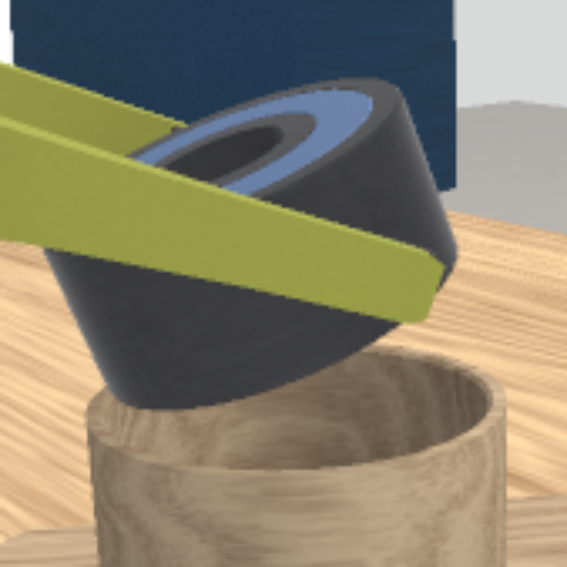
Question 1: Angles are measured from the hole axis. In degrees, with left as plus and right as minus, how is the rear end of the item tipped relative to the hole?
+19°

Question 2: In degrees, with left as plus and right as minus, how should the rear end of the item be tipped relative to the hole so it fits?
-19°

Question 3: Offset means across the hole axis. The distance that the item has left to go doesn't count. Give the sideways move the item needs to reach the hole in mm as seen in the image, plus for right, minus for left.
+1.2 mm

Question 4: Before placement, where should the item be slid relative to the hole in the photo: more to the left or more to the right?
It should be slid more to the right.

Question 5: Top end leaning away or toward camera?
toward
